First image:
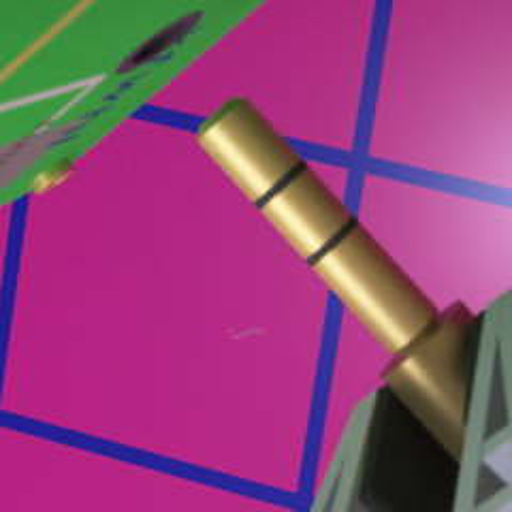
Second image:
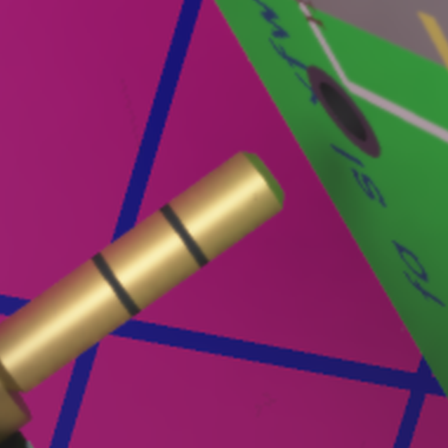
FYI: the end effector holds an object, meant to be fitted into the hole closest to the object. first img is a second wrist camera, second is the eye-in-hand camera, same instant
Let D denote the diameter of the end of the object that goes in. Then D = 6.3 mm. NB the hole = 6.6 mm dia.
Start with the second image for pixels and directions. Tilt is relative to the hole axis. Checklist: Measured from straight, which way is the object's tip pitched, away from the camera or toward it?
The tip is pitched 8° toward the camera.
